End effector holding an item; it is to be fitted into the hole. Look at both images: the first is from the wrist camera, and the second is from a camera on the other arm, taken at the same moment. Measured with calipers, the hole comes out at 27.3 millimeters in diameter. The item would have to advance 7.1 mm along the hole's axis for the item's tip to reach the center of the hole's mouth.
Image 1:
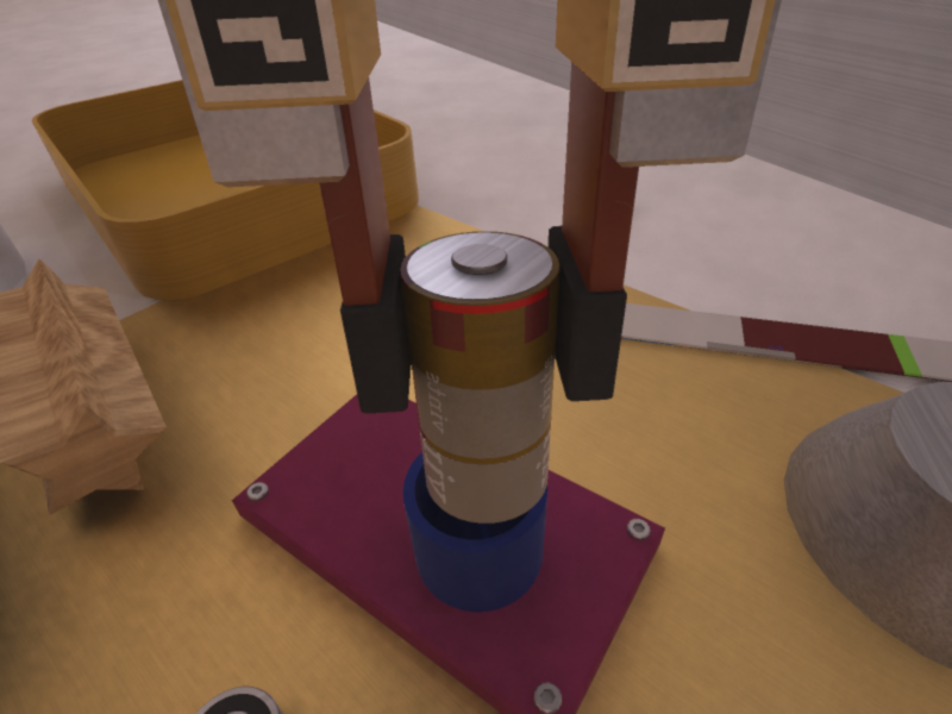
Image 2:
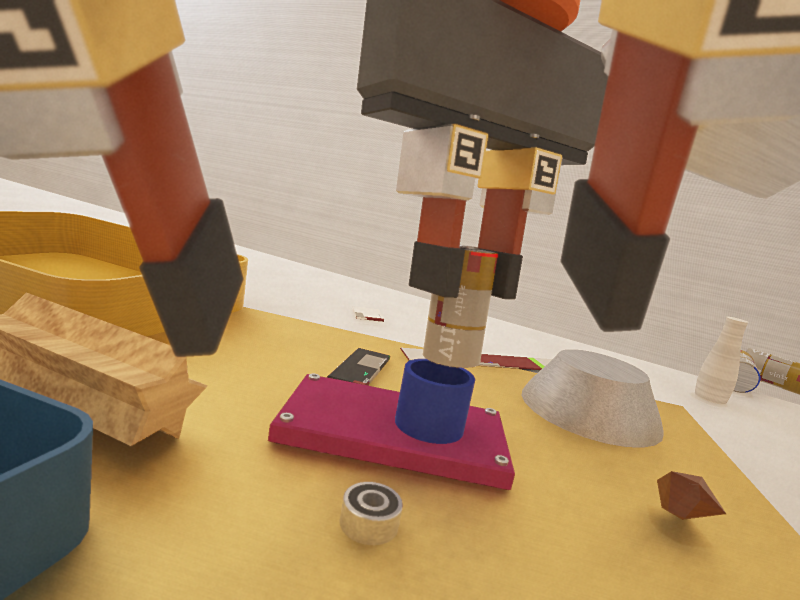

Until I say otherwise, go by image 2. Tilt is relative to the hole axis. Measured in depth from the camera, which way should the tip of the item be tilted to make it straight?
Away from the camera

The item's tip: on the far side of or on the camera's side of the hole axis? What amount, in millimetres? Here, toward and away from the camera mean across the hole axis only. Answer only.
0.2 mm to the camera's side

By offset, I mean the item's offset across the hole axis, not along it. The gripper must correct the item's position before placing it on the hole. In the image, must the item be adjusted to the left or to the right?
To the left

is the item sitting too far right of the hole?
yes

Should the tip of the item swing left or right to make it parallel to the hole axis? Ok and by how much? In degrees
3° left
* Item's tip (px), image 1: (486, 474)
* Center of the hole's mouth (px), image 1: (475, 485)
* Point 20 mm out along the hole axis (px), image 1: (471, 425)
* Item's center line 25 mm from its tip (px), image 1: (483, 383)
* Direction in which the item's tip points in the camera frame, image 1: [0.03, 0.81, 0.59]
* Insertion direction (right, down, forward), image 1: [0.04, 0.76, 0.65]
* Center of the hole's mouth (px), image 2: (439, 372)
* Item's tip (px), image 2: (451, 359)
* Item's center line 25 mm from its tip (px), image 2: (459, 305)
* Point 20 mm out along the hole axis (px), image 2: (448, 330)
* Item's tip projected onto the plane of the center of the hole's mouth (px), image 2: (447, 373)
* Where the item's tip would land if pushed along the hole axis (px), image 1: (487, 494)
